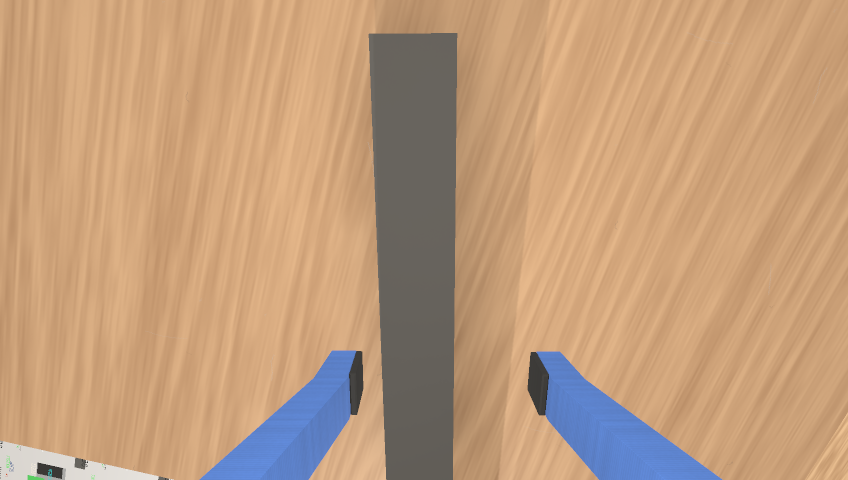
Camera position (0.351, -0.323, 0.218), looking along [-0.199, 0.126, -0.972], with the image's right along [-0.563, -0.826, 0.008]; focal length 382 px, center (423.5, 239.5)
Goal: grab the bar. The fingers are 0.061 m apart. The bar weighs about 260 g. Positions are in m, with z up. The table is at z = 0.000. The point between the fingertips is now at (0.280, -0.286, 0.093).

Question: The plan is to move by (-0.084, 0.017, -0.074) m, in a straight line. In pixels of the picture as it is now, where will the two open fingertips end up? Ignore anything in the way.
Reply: (441, 416) and (541, 416)

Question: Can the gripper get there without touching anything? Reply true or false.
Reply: false
